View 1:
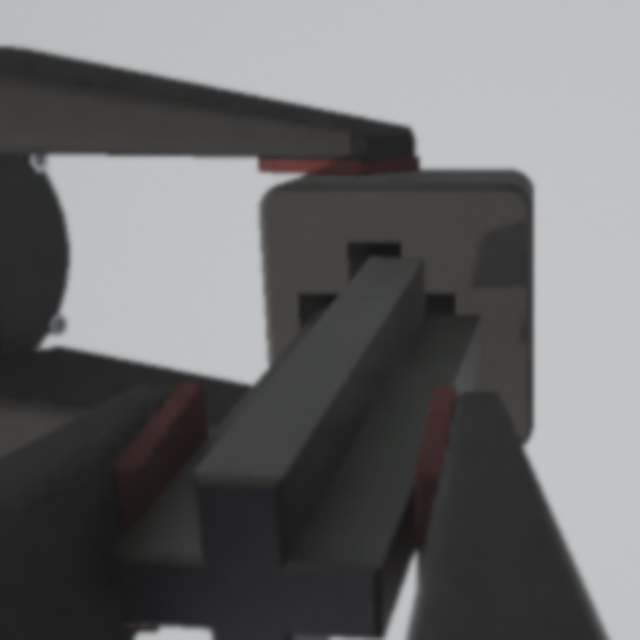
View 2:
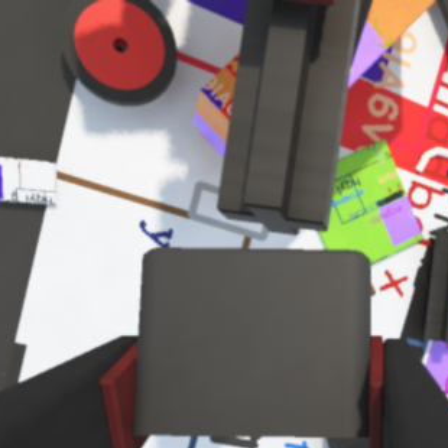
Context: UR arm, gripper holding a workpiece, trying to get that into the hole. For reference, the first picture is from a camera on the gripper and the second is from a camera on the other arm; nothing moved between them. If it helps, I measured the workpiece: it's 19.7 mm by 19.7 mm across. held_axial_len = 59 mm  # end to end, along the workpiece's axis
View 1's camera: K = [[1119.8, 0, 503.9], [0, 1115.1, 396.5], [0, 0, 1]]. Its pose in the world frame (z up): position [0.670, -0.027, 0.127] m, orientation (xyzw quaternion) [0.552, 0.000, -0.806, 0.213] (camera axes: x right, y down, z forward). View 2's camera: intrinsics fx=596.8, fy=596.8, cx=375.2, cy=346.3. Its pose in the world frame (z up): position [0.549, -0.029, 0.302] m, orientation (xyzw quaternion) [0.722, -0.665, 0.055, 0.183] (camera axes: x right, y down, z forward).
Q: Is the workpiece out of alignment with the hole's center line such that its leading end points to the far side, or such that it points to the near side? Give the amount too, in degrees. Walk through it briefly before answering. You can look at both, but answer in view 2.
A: Leading end at (273, 222)
30 mm back along its center line: (296, 64)
If it were straight, that would be at (278, 69)
The difference has a component of 8.9 px to the near side
At about 3.0 px/mm, that's 8.9 / 3.0 = 3.0 mm
Its rear end leans asin(3.0 / 30) = 6° that way, so its leading end points to the far side
Final answer: Far side, 6 degrees
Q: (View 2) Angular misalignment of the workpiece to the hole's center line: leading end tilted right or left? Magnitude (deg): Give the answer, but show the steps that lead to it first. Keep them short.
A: Leading end at (273, 222)
30 mm back along its center line: (296, 64)
If it were straight, that would be at (278, 69)
The difference has a component of 17.5 px right
At about 5.38 px/mm, that's 17.5 / 5.38 = 3.3 mm
Its rear end leans asin(3.3 / 30) = 6° that way, so its leading end points left
Final answer: Left, 6 degrees
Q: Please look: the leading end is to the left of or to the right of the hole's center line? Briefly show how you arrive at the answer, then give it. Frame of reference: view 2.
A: Leading end at (273, 222), hole at (267, 269)
Gap along the axis ≈ 10.0 mm
Pushed straight in, it lands at (271, 275)
Its miss has a component of 4.3 px right
Scale that way ≈ 5.65 px/mm
Offset = 4.3 / 5.65 = 0.8 mm
Final answer: Right
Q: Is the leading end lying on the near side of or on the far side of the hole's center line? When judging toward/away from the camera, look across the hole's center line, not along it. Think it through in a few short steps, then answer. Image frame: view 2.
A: View 2: leading end at (273, 222), hole at (267, 269)
View 1: leading end at (400, 335), hole at (377, 319)
Let g be the gap along the axis, d the offset away from view 2's camera, and s the offset to the right in view 2
s ≈ 0.8 mm
In view 2 it looks 8.8 mm out along the axis: 0.97 g - 0.23 d = 8.8
In view 1 it looks 3.4 mm across the axis (right is positive): 0.68 d + 0.73 s = 3.4
Solving: g = 10.1 mm, d = 4.1 mm
Final answer: Far side
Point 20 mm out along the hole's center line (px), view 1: (352, 354)
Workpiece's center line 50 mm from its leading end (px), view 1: (281, 540)
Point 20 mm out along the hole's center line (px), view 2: (271, 161)
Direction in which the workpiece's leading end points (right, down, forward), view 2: [-0.14, 0.99, -0.03]
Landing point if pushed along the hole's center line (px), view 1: (409, 319)
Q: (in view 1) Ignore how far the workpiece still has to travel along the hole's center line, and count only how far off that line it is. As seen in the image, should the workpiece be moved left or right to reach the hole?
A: Left
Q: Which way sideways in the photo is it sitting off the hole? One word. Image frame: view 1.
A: right
